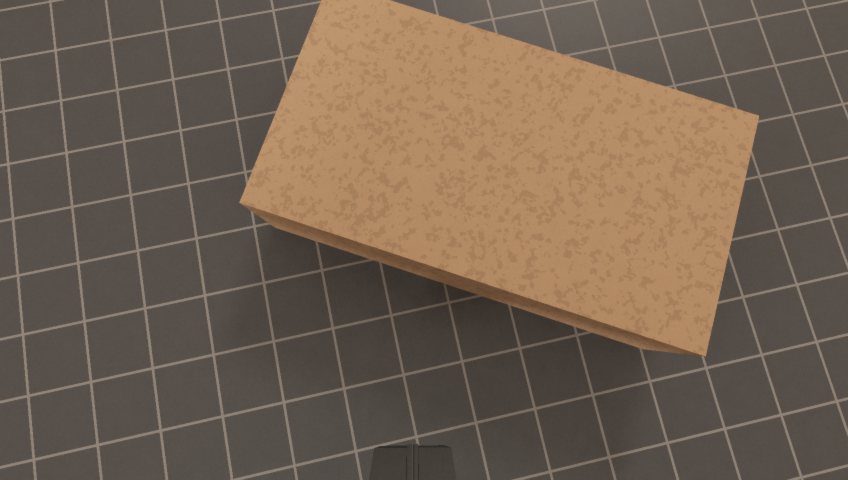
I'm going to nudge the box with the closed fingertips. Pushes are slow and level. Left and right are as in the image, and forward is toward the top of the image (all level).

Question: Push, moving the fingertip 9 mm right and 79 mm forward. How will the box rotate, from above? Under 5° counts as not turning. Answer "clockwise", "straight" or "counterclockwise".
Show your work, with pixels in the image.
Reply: The push goes from (412, 454) to (451, 108).
In the image, it goes mostly up.
The center of mass is at (495, 176). Projected to the push's height, it's at (501, 167).
The push's line passes left of the center of mass.
Pushing up, left of the center of mass, turns it clockwise.
Answer: clockwise
